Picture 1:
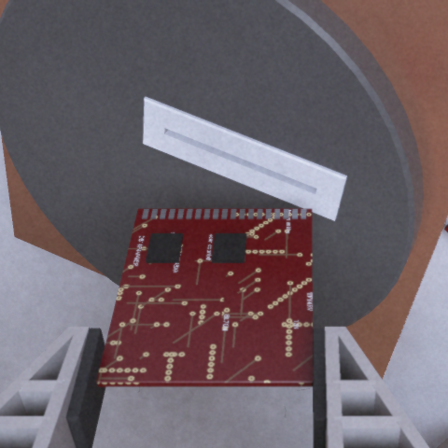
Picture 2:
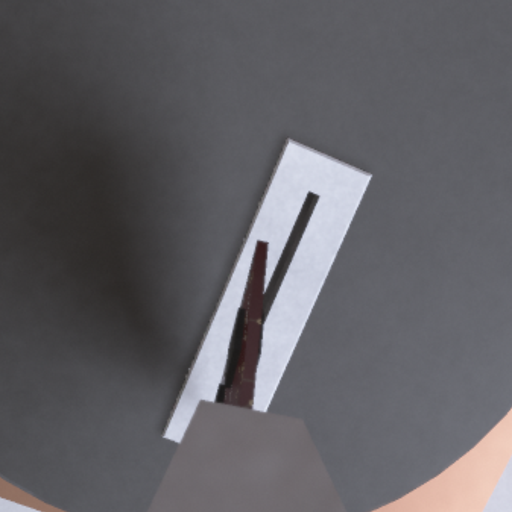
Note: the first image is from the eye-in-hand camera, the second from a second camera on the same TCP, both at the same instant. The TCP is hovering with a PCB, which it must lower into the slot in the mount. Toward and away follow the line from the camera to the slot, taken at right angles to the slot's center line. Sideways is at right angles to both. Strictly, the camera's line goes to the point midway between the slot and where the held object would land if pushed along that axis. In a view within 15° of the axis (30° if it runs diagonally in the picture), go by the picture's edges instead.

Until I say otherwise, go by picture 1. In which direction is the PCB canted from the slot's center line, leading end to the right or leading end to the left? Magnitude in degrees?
left, 18°

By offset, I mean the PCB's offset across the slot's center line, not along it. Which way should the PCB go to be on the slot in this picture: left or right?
left

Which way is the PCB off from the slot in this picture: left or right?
right

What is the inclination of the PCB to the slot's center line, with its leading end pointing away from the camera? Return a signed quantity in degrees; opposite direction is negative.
+12

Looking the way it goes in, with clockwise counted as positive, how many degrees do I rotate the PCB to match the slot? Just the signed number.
+10
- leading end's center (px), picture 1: x=225, y=210
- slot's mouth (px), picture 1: x=239, y=160
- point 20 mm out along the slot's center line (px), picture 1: x=200, y=210
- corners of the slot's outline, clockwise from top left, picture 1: x=164, y=127, x=316, y=188, x=315, y=194, x=164, y=134
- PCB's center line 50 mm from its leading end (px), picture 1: x=205, y=382
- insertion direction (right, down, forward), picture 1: [0.37, -0.63, 0.68]
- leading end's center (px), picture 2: x=234, y=348
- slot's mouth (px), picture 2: x=263, y=310
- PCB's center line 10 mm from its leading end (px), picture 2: x=229, y=393
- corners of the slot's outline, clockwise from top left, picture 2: x=308, y=190, x=320, y=195, x=221, y=422, x=210, y=418
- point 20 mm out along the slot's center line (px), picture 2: x=266, y=350
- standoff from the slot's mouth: 13.7 mm
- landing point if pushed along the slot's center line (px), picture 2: x=234, y=320
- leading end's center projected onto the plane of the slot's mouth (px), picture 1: x=250, y=176

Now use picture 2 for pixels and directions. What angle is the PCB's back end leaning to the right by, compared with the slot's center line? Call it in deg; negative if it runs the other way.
-5

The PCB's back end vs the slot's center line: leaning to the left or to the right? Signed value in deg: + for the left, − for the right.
+5
